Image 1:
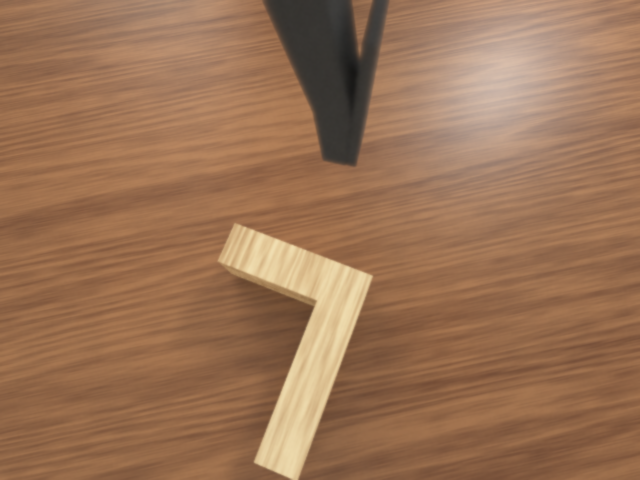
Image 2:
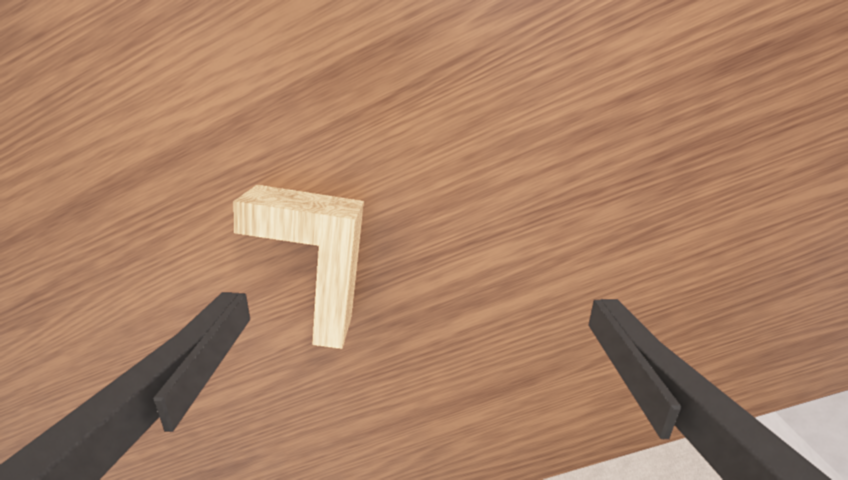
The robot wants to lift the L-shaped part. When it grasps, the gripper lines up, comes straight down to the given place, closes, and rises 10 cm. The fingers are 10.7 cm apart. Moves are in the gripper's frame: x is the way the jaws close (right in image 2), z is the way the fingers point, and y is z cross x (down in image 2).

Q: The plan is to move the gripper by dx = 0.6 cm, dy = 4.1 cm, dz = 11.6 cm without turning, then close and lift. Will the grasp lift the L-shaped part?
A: No

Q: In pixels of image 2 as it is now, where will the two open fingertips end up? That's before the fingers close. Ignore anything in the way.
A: [344, 261] and [517, 264]
